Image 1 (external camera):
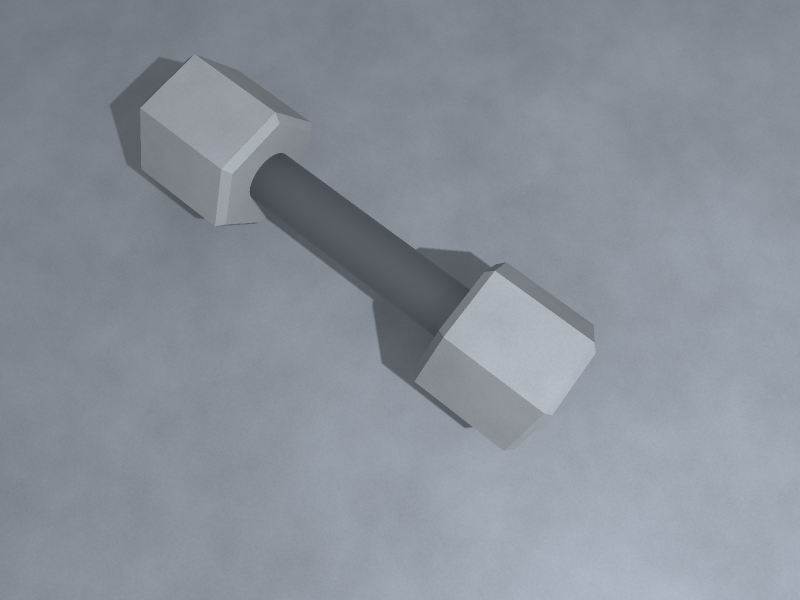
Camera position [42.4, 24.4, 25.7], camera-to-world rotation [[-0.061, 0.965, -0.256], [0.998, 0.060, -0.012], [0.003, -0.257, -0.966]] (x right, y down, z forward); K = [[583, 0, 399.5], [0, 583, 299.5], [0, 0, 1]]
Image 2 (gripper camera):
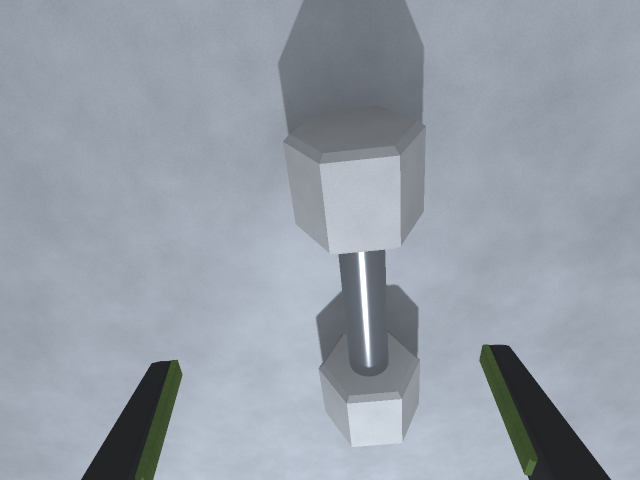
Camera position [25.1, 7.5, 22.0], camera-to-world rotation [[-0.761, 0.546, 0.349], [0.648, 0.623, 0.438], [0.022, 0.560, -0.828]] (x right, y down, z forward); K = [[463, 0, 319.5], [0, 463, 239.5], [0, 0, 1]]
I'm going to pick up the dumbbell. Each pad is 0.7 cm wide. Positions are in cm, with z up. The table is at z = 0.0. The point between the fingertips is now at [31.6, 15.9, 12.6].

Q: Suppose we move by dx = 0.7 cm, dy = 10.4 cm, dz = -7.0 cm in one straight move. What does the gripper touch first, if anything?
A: Nothing

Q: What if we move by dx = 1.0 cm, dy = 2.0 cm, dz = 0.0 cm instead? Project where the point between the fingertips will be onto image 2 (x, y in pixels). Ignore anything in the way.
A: [345, 405]

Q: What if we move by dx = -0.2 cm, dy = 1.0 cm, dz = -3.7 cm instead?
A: [346, 293]

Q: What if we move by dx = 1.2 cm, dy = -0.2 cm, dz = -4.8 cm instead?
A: [298, 275]
